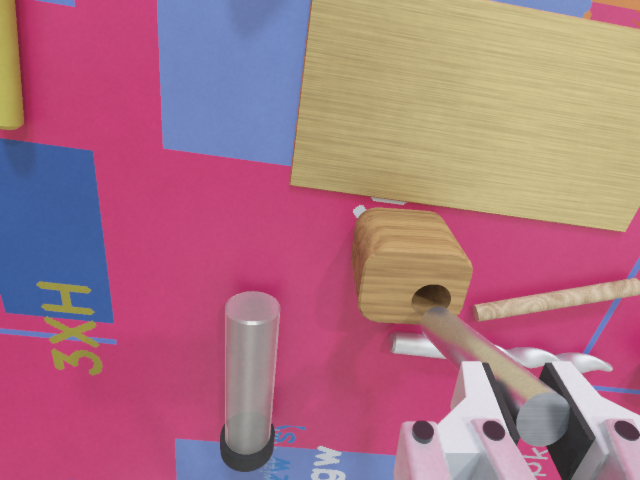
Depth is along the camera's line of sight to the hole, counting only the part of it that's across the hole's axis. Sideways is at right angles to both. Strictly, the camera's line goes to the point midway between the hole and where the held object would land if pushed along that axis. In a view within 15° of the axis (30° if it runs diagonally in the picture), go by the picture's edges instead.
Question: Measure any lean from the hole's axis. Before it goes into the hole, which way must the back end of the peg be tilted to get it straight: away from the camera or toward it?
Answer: The back end must be tilted 15° away from the camera.
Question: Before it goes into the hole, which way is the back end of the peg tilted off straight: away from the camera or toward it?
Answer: The back end is tilted 15° toward the camera.
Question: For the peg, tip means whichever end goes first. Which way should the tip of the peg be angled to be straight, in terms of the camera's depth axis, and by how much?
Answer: Toward the camera, 15°
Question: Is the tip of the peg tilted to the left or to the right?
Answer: The tip is tilted to the left.
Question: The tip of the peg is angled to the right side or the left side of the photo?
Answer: It is angled to the left side.
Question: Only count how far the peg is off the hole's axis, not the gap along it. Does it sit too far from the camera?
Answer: Yes.
